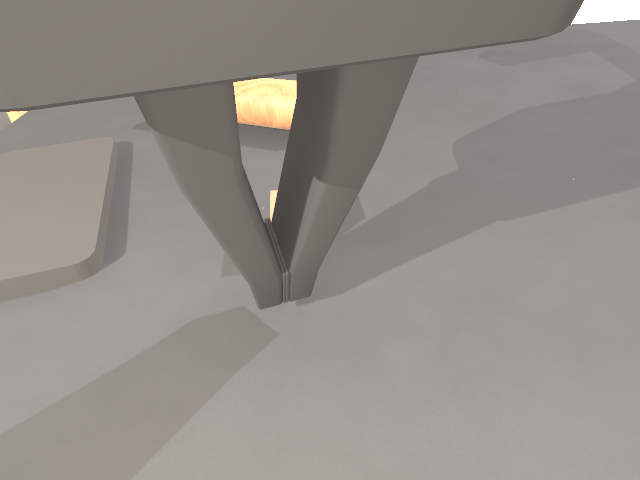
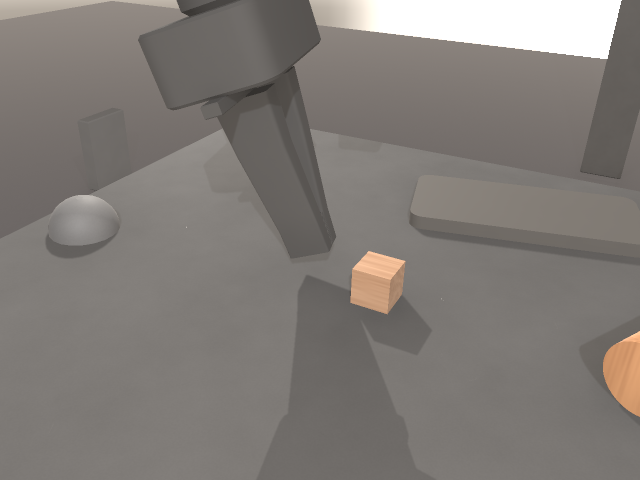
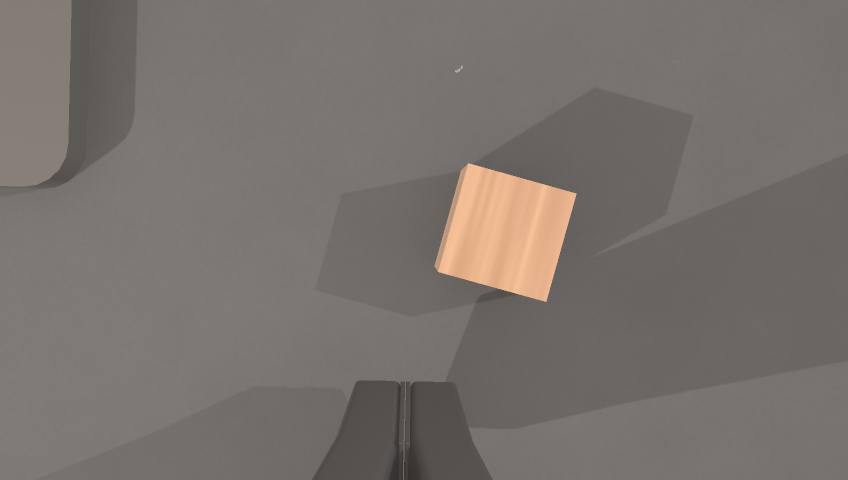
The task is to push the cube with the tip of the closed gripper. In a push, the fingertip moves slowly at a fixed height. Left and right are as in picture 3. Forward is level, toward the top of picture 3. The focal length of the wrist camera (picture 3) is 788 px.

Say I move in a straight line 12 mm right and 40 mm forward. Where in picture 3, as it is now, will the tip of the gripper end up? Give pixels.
(466, 226)

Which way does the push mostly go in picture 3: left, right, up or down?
up

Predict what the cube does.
It slides, and turns clockwise by about 30° (seen from above).
